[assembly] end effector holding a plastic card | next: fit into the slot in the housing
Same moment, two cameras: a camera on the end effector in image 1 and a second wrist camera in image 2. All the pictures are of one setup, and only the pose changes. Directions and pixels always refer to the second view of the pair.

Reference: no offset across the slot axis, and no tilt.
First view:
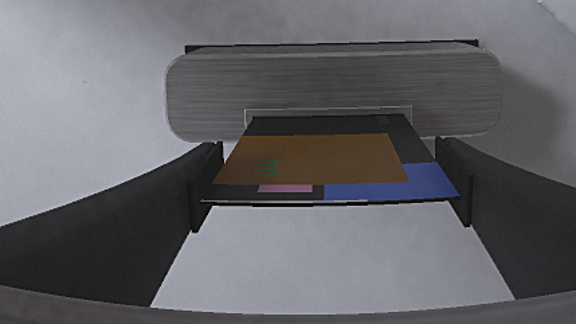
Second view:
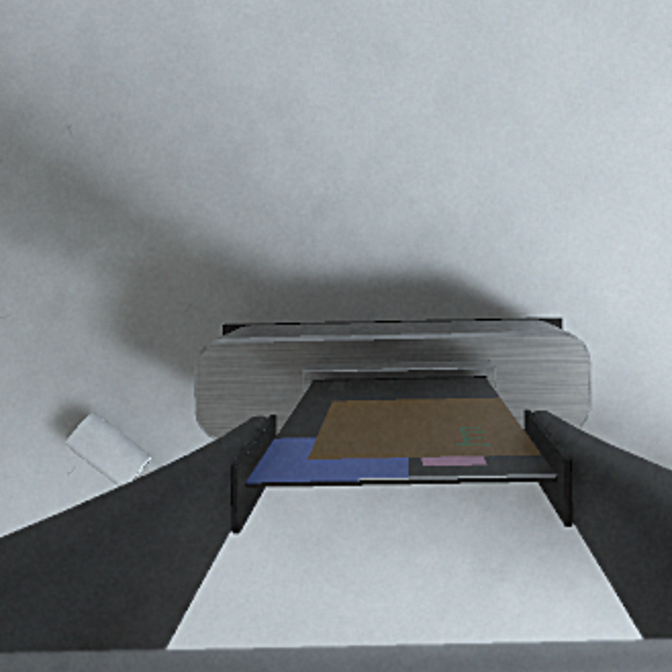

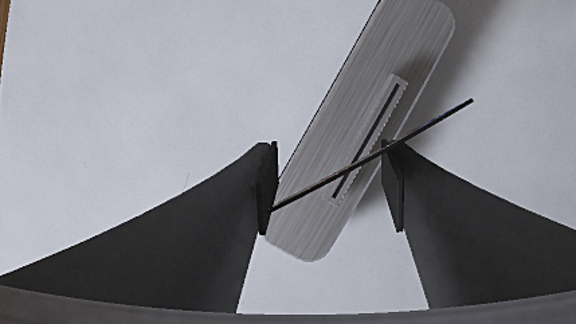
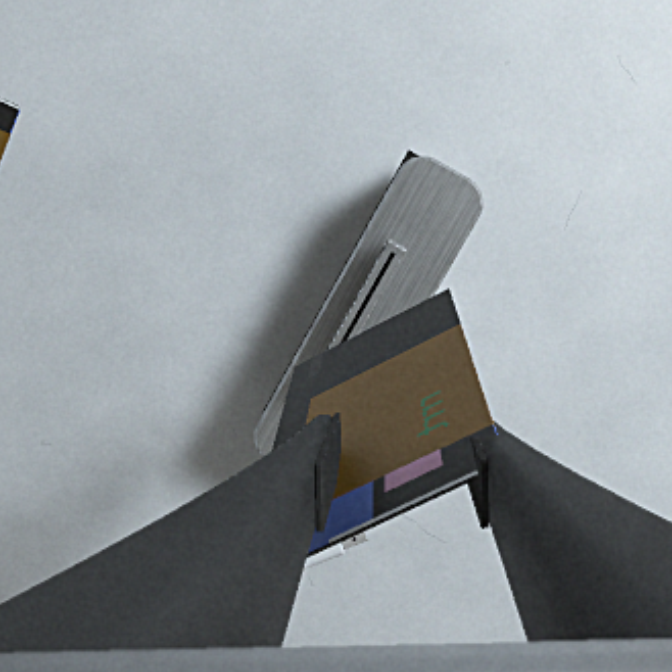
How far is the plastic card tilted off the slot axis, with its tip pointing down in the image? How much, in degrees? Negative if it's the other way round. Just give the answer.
-11
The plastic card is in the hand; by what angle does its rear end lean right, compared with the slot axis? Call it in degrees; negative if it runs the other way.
+1
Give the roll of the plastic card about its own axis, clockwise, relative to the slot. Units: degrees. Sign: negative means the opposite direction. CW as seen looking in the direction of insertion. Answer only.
+32
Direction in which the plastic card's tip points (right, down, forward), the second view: [-0.03, -0.30, 0.95]

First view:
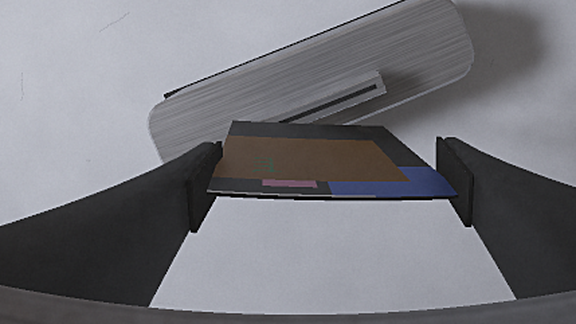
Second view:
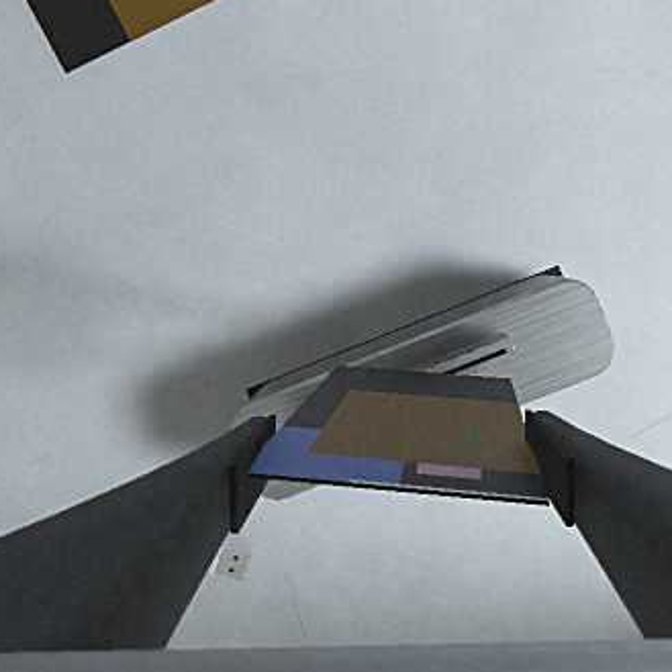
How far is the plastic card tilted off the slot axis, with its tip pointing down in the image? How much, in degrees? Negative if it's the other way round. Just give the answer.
-2
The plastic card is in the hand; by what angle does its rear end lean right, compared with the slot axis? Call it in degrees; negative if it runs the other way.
-6
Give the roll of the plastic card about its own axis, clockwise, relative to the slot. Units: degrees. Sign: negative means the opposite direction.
+25
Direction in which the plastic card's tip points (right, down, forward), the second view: [0.10, -0.05, 0.99]

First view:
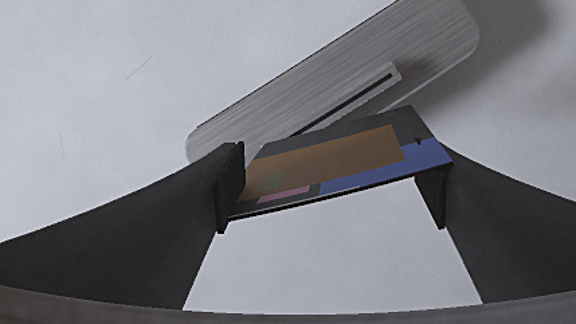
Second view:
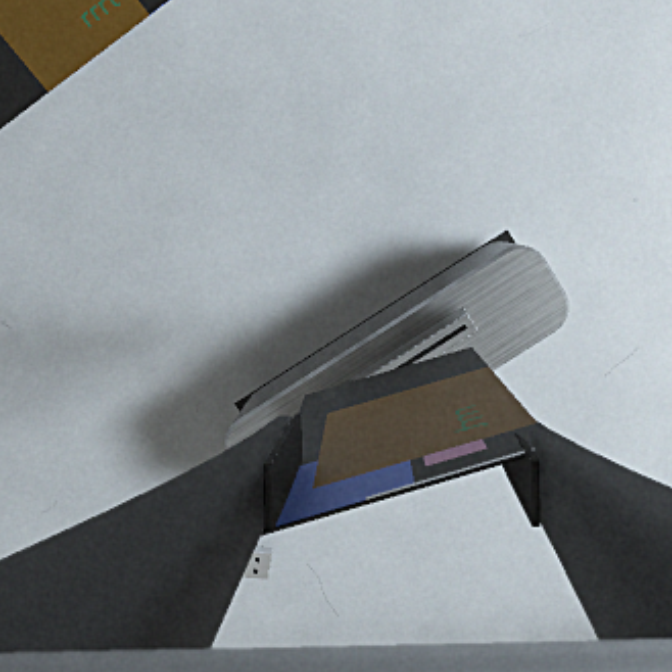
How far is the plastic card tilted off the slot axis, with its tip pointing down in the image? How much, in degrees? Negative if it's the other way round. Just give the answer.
+1
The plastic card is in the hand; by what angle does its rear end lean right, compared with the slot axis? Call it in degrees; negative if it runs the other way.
+1
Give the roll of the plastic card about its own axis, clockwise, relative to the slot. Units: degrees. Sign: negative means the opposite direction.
+17
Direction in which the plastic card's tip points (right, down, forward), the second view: [-0.05, -0.06, 1.00]
